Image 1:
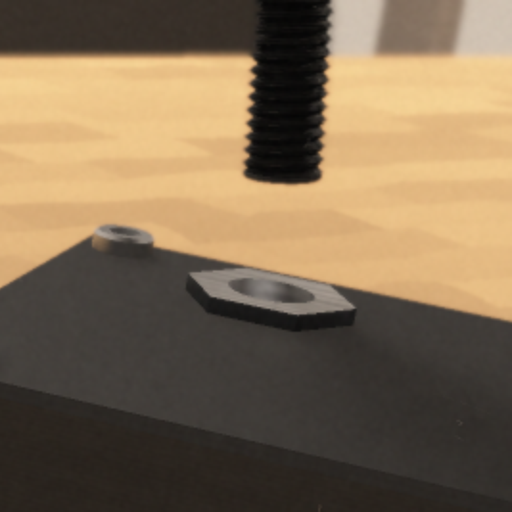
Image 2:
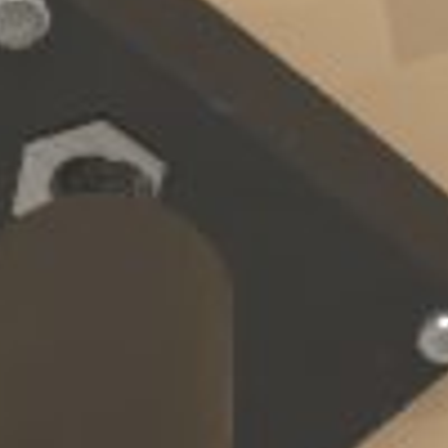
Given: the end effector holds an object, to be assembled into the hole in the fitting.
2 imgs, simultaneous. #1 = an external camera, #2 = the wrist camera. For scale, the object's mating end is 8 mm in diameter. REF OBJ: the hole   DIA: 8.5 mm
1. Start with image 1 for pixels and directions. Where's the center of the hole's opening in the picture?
[271, 290]

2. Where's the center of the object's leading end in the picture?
[281, 177]

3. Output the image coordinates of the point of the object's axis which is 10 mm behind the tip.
[289, 74]

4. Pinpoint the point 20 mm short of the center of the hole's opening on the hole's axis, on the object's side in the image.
[309, 84]

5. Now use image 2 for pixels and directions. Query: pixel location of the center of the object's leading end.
[114, 191]

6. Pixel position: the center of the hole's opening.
[88, 188]

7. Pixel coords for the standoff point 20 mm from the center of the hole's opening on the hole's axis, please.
[95, 302]

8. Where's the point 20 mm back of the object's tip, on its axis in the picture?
[103, 302]

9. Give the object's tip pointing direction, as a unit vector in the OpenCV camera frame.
[0.14, -0.65, 0.75]

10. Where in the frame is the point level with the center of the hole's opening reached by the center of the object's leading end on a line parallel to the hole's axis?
[110, 139]

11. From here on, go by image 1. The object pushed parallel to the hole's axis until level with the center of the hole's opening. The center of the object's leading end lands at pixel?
[264, 274]

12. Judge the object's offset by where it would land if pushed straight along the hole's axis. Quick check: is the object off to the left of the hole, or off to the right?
It's off to the left.

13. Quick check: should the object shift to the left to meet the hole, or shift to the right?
It should shift to the right.

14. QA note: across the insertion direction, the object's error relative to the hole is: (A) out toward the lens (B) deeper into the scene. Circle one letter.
B

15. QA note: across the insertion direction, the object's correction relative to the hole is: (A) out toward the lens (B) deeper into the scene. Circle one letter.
A

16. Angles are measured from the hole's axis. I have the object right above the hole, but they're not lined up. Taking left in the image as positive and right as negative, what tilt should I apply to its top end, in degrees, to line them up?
-6.1°

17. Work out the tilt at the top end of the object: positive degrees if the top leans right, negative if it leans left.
-6.1°

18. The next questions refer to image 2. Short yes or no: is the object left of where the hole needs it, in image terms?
No

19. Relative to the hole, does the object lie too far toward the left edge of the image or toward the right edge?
It lies too far toward the right edge.
